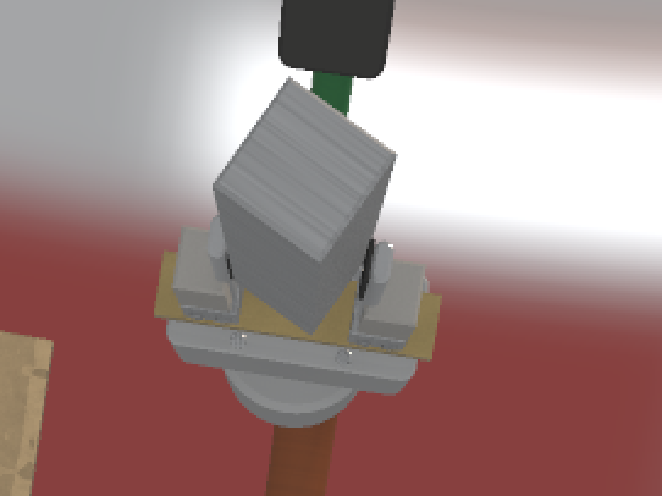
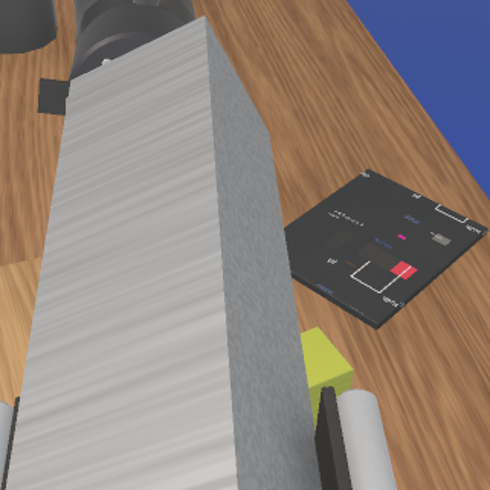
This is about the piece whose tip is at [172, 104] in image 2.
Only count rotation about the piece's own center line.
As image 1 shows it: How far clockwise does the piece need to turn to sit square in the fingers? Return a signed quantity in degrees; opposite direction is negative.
-26
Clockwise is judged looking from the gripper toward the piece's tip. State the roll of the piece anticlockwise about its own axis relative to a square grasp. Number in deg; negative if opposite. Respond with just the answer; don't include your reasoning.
26
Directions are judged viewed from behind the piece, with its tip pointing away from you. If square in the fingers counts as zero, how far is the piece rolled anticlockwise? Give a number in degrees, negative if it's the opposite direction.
26
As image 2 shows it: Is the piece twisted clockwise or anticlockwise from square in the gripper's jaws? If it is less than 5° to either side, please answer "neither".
Anticlockwise
